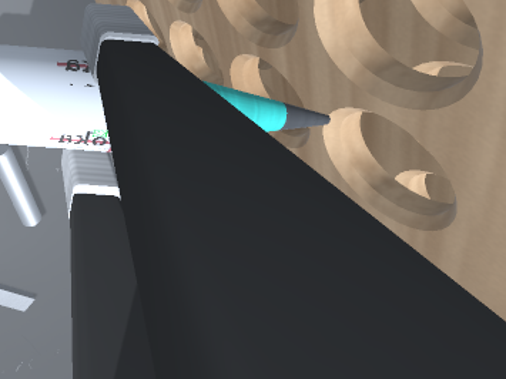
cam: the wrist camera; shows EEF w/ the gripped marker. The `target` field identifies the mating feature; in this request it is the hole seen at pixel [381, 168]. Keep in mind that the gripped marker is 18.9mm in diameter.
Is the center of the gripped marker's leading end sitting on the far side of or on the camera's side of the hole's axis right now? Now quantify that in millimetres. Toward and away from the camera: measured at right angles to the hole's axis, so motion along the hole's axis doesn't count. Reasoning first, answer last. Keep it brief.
Leading end at (326, 119), hole at (381, 168)
Gap along the axis ≈ 0.7 mm
Pushed straight in, it lands at (330, 118)
Its miss has a component of 5.2 px away from the camera
Scale that way ≈ 3.12 px/mm
Offset = 5.2 / 3.12 = 1.7 mm
So: far side, 1.7 mm
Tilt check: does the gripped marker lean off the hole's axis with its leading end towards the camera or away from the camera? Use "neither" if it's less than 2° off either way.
away
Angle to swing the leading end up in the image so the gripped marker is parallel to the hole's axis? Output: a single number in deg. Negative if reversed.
30
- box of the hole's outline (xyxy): [331, 117, 443, 220]
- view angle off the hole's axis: 60°
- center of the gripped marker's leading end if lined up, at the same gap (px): (377, 170)
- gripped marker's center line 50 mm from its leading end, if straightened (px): (100, 243)
